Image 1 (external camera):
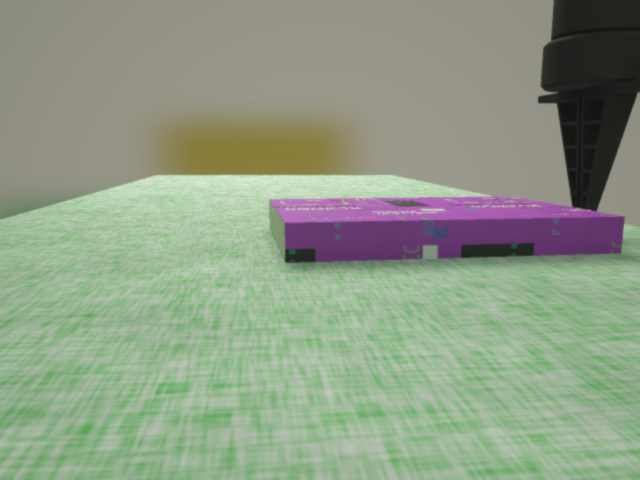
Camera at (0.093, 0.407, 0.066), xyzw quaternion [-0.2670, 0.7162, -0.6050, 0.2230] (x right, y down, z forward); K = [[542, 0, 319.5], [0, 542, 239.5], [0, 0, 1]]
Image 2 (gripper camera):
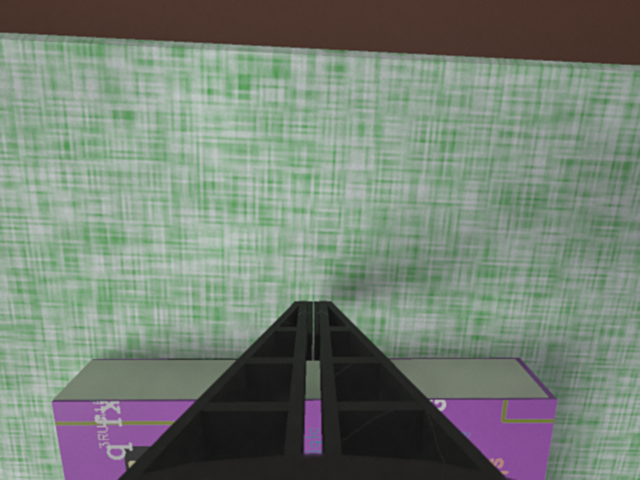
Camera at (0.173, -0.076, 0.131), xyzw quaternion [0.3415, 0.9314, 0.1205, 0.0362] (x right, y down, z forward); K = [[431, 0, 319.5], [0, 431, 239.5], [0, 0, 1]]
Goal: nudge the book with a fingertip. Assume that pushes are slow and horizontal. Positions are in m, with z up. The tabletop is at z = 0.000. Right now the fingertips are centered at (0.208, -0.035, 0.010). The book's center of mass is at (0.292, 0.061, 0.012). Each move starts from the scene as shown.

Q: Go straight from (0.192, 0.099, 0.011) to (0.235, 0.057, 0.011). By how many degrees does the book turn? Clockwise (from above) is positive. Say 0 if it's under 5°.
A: -12

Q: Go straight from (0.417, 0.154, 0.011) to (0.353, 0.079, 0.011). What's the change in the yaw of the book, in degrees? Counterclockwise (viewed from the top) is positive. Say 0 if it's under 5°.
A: -7

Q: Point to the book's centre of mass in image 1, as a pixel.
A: (422, 222)

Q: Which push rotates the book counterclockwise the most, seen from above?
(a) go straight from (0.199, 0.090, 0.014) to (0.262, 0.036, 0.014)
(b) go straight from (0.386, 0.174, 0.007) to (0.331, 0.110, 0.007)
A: (a)

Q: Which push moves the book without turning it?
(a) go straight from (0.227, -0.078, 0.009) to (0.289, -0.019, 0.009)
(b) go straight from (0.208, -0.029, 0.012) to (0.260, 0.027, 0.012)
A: (b)

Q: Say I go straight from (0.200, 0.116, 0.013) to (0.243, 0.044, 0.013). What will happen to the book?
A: It slides, and turns counterclockwise by about 20° (seen from above).
